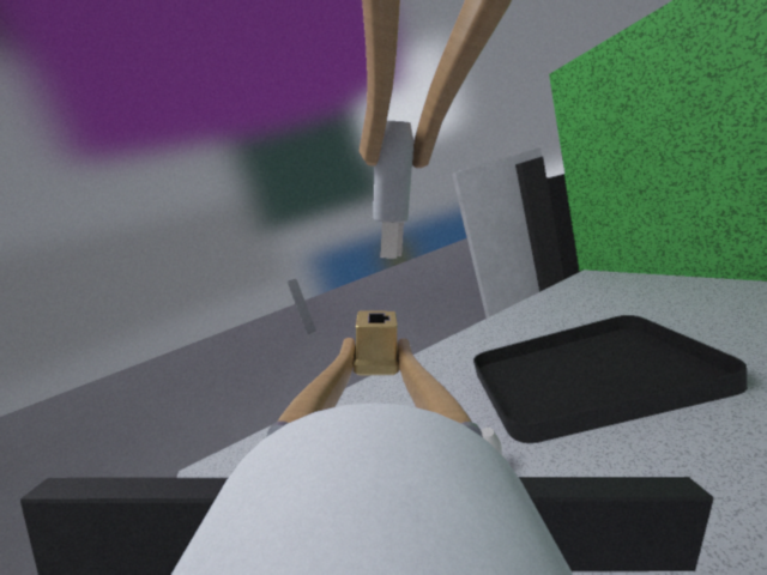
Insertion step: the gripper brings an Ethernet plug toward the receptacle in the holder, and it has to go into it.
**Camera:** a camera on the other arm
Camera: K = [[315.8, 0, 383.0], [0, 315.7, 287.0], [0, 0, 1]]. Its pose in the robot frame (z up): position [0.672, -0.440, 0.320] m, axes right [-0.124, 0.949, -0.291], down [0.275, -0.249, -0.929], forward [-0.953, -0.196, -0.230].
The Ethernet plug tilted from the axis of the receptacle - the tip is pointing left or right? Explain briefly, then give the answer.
Tip at (388, 254)
50 mm back along its center line: (395, 126)
If it were straight, that would be at (391, 127)
The difference has a component of 4.1 px right
At about 2.61 px/mm, that's 4.1 / 2.61 = 1.6 mm
Its rear end leans asin(1.6 / 50) = 2° that way, so its tip points left
=> left
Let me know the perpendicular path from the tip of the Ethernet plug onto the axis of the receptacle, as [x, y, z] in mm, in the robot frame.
[2.7, -4.3, 1.4]
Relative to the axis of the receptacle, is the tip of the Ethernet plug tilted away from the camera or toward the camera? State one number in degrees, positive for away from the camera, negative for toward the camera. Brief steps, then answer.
If it were straight, the Ethernet plug would be seen about 79° from end-on
It's seen about 75° from end-on
Its rear end leans 79 - 75 = 4° toward the camera, so its tip points away from the camera
=> 4
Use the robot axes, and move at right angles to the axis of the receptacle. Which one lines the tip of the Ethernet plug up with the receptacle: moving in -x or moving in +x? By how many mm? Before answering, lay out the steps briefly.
Move right ≈ -4.8 mm, along [-0.12, 0.94, -0.31]
Move away from the camera ≈ -2.1 mm, along [-0.99, -0.11, 0.05]
x: -4.8 × -0.12 + -2.1 × -0.99 = 2.7 mm
=> +x, 2.7 mm
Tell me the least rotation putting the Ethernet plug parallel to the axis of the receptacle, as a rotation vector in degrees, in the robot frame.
[2, -3, 1]
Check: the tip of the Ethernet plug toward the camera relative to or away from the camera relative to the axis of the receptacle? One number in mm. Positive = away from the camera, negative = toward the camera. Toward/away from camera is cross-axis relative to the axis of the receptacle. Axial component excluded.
2.1
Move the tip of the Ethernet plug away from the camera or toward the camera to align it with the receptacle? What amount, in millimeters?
toward, 2.1 mm
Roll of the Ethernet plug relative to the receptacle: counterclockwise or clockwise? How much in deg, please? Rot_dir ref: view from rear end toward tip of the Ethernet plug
clockwise, 2 deg
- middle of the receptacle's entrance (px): (376, 318)
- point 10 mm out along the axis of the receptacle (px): (376, 297)
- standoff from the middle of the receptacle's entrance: 28.9 mm
